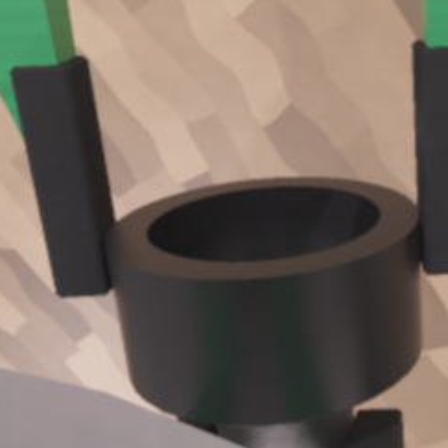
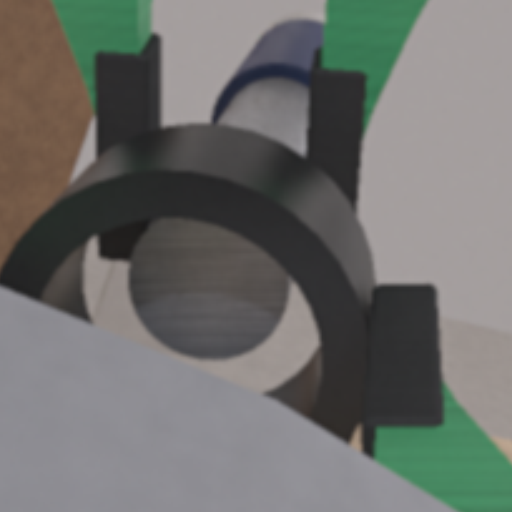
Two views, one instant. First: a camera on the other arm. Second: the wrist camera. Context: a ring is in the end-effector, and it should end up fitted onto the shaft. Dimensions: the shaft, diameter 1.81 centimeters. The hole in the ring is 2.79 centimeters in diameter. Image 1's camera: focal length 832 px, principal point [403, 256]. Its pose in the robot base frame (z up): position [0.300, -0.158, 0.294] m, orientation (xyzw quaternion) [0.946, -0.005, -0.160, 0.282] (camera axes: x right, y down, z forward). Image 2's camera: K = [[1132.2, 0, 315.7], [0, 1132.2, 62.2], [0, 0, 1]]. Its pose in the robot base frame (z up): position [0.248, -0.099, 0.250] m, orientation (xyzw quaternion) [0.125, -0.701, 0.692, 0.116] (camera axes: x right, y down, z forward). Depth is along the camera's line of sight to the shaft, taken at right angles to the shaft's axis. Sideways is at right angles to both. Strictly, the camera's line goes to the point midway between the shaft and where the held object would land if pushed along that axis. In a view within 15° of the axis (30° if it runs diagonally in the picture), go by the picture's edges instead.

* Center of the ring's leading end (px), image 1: [279, 347]
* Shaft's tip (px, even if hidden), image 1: [279, 349]
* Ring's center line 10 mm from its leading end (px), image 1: [271, 276]
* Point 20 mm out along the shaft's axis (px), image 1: [263, 201]
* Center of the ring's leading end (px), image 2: [207, 285]
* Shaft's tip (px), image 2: [207, 284]
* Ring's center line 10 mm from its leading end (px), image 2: [190, 324]
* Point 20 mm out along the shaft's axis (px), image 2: [170, 368]
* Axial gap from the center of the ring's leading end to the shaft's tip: 0.3 mm
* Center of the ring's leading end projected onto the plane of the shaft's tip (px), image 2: [207, 284]
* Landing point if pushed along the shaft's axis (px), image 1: [279, 349]
